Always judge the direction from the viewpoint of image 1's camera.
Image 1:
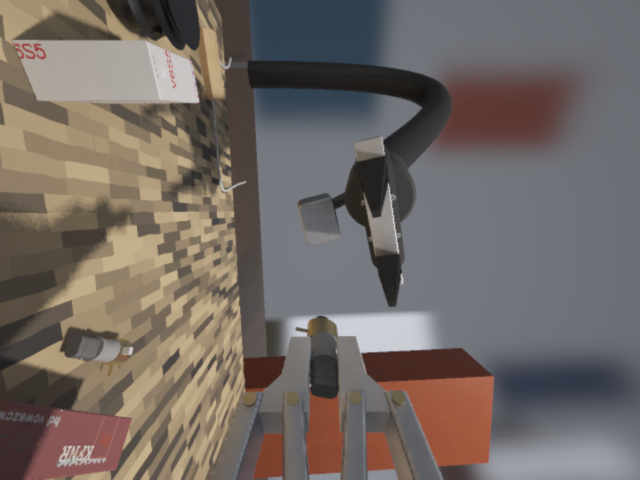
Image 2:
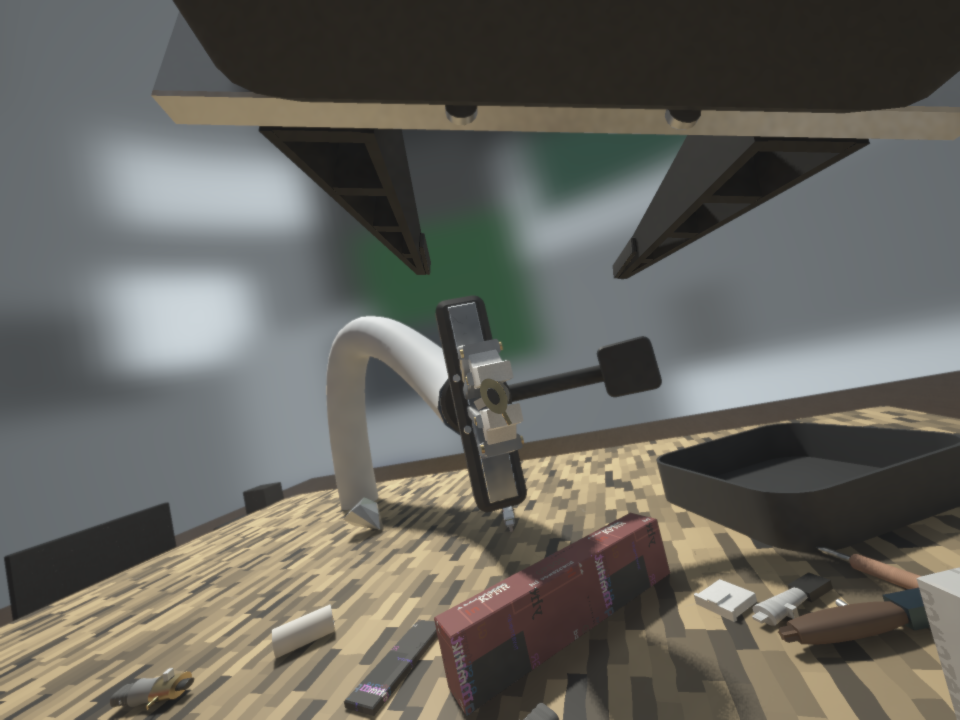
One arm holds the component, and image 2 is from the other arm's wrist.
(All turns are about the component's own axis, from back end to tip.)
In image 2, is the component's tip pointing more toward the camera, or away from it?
toward

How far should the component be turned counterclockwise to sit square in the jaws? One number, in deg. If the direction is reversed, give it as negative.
16.2

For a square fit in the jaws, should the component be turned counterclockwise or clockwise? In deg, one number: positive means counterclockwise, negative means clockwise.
16.2
